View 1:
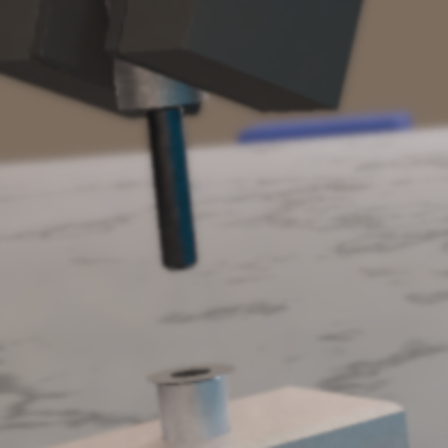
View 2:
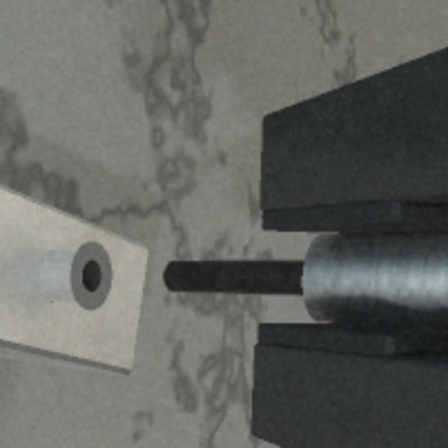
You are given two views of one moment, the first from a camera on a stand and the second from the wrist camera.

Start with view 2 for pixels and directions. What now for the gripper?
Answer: It's lined up and straight, so guide it straight in.
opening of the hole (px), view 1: (190, 373)
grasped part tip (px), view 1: (180, 269)
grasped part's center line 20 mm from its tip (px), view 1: (161, 85)
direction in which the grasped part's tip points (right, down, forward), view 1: [0.09, 0.99, 0.09]
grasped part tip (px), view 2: (168, 276)
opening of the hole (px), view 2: (91, 276)
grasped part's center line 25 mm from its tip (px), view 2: (395, 279)
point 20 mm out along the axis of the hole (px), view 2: (234, 277)
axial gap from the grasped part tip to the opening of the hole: 11.6 mm
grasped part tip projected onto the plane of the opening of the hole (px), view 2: (91, 275)
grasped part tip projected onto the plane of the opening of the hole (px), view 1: (191, 373)

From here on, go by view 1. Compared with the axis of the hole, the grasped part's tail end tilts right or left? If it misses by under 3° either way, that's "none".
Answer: none
